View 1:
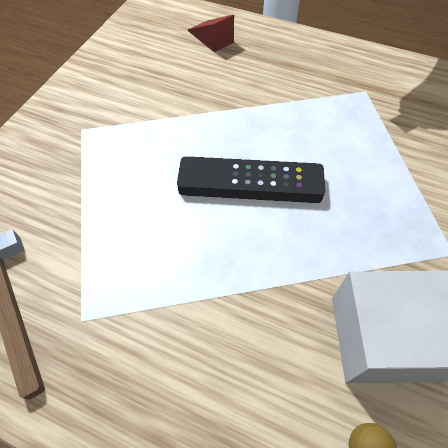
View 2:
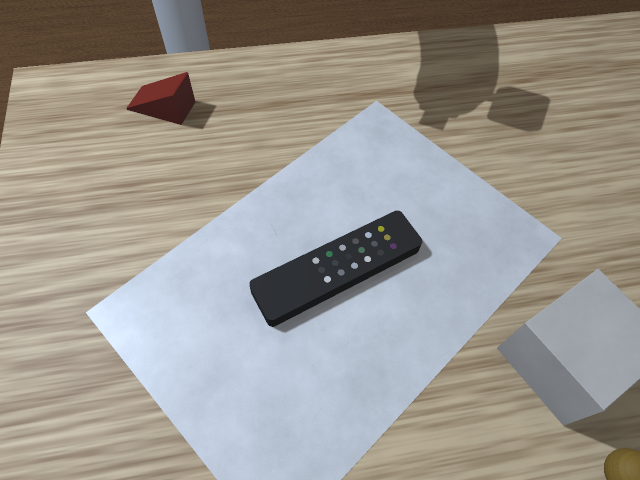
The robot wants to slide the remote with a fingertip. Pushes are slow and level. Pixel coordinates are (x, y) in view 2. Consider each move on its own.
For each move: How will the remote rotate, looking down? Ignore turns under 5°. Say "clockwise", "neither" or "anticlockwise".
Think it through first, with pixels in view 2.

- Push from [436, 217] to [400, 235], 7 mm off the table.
Center of mass: [337, 265]
The line of the push goes through the center of mass.
That leaves almost no lever to turn it.
Answer: neither

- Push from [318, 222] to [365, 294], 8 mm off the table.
Center of mass: [337, 265]
Looking along the push, its line passes 9 mm left of the center of mass.
Pushing on the left turns it clockwise.
Answer: clockwise

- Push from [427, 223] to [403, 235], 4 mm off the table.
Center of mass: [337, 265]
The line of the push goes through the center of mass.
That leaves almost no lever to turn it.
Answer: neither
